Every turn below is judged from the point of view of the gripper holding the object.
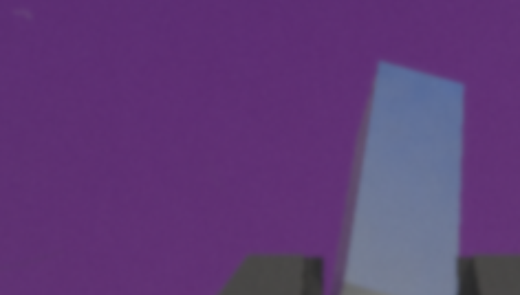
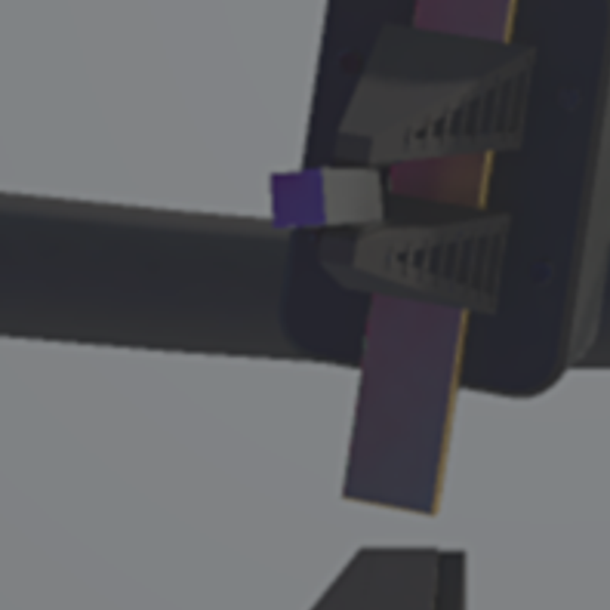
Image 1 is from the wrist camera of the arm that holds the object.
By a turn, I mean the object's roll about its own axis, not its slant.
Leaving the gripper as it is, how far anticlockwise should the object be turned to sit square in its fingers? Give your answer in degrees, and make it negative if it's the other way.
14.8
